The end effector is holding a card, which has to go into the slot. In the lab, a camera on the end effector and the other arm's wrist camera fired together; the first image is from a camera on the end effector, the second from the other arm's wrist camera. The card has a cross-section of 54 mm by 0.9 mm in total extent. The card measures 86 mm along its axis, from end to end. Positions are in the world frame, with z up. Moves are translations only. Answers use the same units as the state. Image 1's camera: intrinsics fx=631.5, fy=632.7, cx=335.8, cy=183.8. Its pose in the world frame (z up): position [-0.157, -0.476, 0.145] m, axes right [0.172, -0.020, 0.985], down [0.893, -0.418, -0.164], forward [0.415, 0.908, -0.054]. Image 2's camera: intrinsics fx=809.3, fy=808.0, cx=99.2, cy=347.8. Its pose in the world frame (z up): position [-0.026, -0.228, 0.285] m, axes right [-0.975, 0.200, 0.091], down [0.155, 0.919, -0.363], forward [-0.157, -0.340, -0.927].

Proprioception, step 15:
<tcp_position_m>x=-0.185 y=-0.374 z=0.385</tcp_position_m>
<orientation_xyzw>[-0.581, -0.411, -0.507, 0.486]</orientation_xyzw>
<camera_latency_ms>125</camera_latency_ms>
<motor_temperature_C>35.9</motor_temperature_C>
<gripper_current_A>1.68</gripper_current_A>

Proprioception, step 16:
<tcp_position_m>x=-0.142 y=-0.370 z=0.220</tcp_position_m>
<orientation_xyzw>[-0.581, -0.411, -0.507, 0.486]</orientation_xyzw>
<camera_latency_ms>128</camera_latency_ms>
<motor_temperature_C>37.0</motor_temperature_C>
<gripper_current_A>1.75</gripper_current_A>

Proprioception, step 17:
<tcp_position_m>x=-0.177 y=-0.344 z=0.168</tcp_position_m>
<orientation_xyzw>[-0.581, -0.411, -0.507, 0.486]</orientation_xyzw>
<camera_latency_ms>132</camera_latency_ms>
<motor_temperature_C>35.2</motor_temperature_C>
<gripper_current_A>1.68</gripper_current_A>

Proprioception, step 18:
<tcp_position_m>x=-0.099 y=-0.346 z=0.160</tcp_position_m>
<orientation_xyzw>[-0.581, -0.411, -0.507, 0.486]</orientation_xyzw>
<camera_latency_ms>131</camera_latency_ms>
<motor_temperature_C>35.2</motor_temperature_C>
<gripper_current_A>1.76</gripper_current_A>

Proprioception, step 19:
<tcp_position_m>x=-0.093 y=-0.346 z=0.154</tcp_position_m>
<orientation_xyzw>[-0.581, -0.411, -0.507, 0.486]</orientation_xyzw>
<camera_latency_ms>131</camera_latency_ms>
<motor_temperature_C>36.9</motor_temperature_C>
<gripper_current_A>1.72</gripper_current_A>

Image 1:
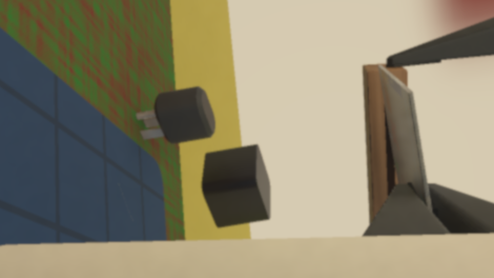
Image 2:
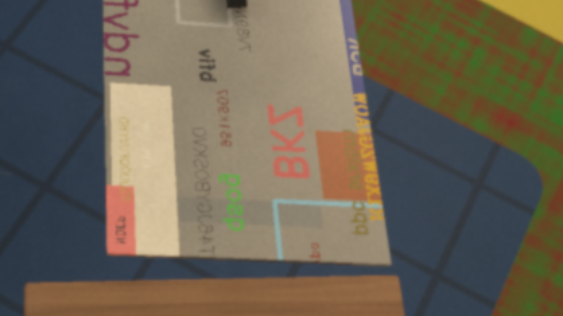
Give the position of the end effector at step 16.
x=-0.142 y=-0.370 z=0.220

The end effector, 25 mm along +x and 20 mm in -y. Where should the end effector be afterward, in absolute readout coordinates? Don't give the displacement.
x=-0.068 y=-0.366 z=0.154

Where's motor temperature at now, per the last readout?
36.9 C
